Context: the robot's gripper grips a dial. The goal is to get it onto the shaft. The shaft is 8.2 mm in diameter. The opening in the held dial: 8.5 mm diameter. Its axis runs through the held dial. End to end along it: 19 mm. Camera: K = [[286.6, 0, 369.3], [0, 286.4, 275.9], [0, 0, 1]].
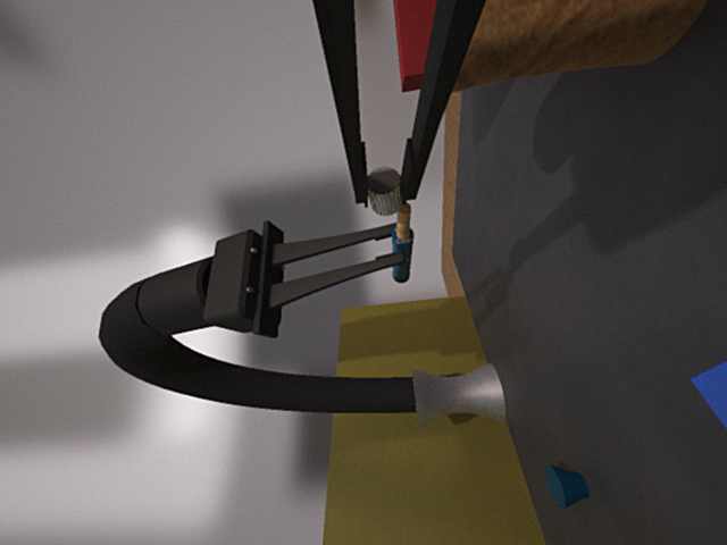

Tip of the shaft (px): (404, 208)
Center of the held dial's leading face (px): (387, 202)
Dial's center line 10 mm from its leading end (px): (384, 191)
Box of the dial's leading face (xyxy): [372, 190, 402, 215]
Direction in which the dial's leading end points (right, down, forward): [0.17, 0.39, 0.91]
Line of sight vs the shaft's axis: 37 deg
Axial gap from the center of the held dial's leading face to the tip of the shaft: 1.3 mm
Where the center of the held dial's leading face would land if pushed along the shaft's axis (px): (387, 204)
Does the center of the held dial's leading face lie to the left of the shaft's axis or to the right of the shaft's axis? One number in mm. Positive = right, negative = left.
-9.9
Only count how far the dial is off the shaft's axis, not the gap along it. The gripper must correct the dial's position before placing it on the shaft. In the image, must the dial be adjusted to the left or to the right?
To the right
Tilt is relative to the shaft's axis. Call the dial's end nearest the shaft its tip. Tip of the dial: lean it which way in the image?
Left
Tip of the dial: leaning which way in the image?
Right
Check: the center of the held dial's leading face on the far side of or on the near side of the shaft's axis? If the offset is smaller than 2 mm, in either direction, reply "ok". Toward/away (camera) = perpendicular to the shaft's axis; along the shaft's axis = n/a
Far side
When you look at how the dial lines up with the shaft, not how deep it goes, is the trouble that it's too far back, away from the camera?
Yes
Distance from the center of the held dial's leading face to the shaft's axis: 10.3 mm
